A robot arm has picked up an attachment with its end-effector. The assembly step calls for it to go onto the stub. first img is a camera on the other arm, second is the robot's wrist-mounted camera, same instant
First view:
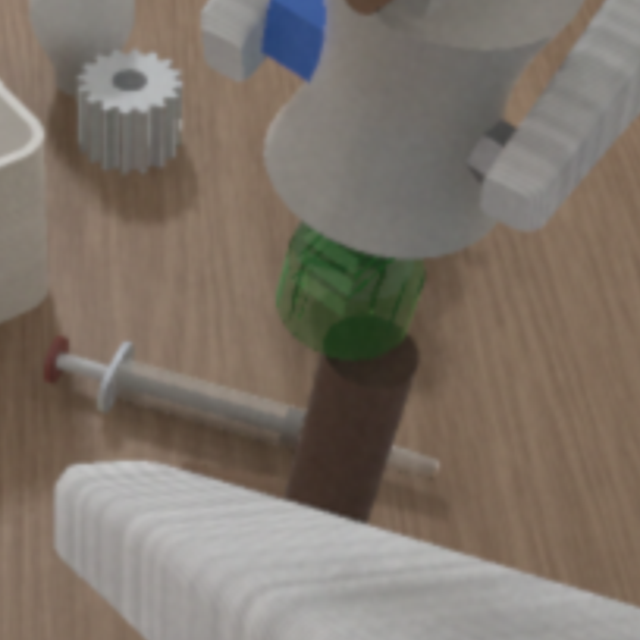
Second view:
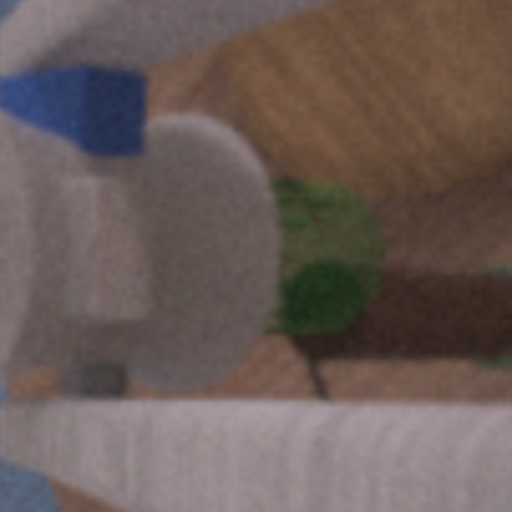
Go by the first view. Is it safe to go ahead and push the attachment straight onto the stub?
Not yet. Move the attachment 5 mm right and 4 mm closer to the camera. Then guide it straight on.

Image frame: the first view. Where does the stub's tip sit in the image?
(371, 351)

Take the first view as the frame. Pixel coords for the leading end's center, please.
(342, 308)

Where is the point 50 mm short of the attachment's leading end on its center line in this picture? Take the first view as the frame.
(431, 20)

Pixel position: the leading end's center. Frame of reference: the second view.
(324, 259)

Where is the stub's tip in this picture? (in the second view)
(321, 311)

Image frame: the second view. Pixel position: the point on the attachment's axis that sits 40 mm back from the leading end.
(82, 253)

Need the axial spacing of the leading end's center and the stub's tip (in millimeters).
2 mm

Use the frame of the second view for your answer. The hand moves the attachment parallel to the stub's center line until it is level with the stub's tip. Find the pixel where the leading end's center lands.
(334, 260)

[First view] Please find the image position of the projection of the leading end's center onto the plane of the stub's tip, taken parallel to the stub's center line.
(339, 318)
